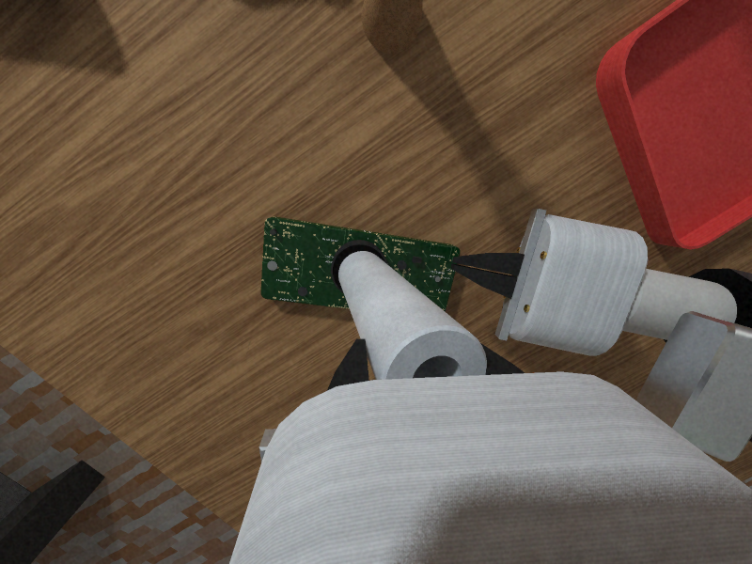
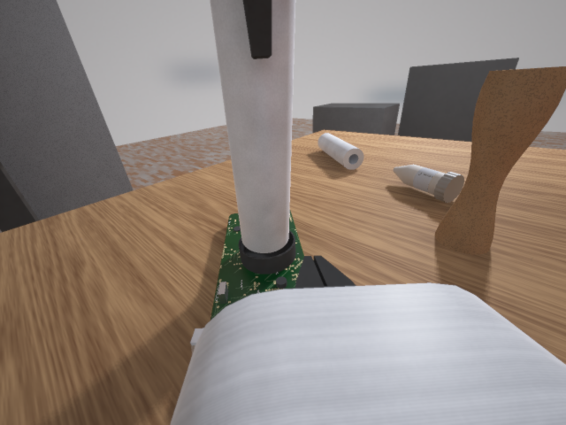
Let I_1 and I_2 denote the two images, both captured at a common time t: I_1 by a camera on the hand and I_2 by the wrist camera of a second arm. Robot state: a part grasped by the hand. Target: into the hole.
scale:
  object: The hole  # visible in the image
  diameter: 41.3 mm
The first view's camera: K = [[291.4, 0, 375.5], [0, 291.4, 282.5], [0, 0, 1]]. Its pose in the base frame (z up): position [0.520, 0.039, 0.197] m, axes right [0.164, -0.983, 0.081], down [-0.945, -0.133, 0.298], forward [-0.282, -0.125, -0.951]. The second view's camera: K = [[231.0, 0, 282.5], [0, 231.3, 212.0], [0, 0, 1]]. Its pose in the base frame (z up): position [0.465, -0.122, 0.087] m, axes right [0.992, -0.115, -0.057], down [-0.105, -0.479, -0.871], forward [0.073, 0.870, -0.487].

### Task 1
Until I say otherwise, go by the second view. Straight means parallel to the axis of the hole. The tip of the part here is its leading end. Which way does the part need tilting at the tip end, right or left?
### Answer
Right
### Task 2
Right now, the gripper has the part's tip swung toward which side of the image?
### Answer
Left
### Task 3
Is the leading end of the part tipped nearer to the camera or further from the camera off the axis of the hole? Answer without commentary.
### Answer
Further
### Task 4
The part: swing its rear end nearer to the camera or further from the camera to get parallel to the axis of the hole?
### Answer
Further
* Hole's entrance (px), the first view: (359,271)
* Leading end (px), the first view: (362,274)
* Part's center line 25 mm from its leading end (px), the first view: (368,283)
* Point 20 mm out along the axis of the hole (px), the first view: (360,278)
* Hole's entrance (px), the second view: (266,239)
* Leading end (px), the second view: (265,236)
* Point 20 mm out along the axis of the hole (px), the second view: (264,217)
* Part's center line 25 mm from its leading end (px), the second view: (264,209)
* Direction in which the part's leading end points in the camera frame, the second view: [-0.01, 0.81, 0.59]
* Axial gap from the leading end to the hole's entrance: 5.0 mm
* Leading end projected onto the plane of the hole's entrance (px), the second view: (266,241)
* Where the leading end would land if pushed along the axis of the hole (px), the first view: (361,272)
